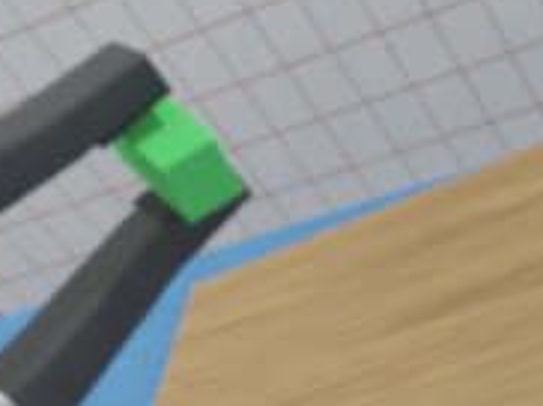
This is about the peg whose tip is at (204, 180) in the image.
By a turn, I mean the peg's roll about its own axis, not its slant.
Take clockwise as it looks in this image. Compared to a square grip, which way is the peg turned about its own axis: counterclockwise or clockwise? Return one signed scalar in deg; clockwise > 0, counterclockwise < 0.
+8
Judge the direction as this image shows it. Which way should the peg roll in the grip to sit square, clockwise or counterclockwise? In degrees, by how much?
8° counterclockwise
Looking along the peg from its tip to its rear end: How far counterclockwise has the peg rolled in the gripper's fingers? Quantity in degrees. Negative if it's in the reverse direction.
-8
